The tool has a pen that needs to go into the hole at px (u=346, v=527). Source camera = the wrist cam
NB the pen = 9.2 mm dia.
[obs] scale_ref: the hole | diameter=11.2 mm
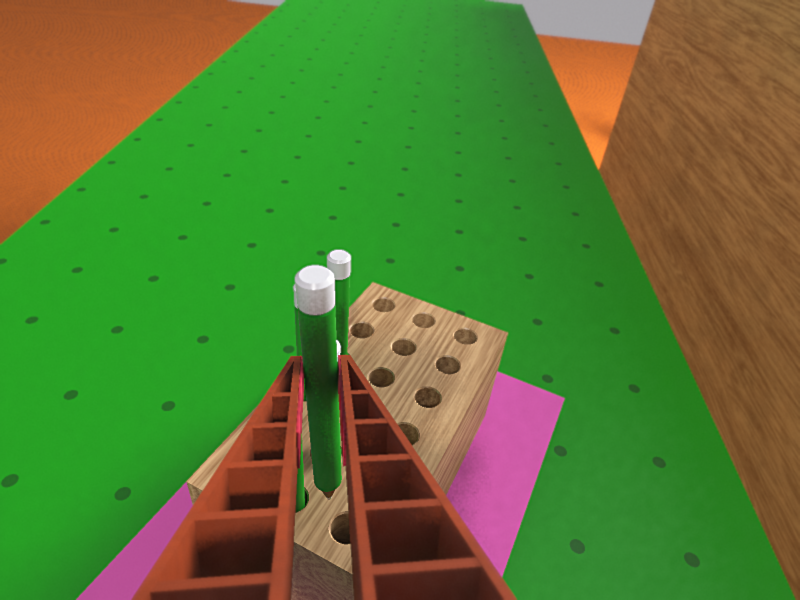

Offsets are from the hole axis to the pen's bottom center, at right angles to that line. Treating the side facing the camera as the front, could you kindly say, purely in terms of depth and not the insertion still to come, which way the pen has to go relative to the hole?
Toward the front
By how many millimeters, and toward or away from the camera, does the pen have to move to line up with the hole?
6.8 mm toward the camera.
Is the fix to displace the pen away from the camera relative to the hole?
No
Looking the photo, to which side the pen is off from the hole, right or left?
Left
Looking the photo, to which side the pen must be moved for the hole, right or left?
Right
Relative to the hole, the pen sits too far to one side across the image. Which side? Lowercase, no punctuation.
left
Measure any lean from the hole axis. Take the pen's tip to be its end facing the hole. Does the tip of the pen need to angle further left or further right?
Further left
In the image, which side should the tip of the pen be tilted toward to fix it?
Left
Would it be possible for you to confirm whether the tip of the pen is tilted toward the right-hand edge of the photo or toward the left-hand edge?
It is tilted toward the right-hand edge.
